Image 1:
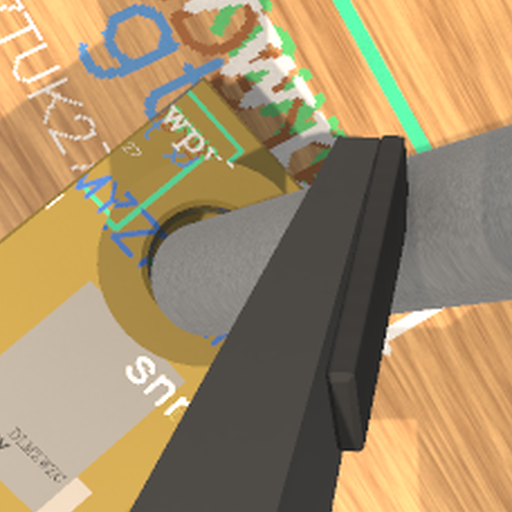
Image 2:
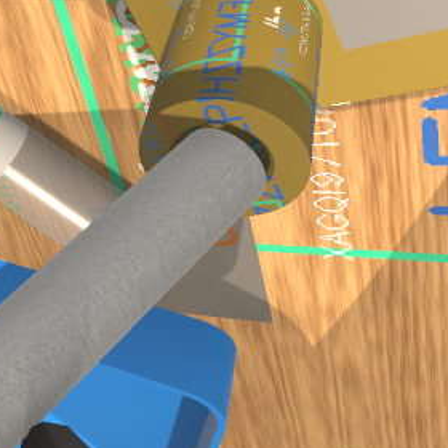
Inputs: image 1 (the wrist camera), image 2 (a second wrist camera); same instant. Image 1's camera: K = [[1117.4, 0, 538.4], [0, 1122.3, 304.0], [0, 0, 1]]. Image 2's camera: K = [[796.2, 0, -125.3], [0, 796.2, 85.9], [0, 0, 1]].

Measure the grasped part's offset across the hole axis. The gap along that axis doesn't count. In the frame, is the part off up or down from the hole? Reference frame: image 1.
down
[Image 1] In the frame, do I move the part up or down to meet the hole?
up
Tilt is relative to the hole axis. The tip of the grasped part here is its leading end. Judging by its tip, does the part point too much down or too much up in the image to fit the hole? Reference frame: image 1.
down
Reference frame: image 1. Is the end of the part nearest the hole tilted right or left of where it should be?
left
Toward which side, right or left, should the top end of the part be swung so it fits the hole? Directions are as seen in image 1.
left
